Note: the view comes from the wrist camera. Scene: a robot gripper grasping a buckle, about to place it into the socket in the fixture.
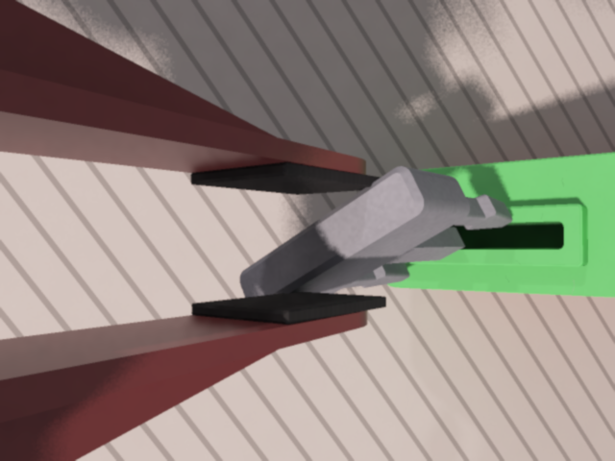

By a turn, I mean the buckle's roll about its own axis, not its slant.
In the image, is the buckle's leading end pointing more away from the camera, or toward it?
away

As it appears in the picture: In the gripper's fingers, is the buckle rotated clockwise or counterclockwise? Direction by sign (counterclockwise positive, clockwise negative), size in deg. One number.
27

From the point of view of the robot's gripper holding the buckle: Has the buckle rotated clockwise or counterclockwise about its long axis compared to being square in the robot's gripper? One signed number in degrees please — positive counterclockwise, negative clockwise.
27

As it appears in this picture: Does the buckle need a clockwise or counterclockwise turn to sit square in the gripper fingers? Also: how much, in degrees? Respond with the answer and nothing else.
27 degrees clockwise
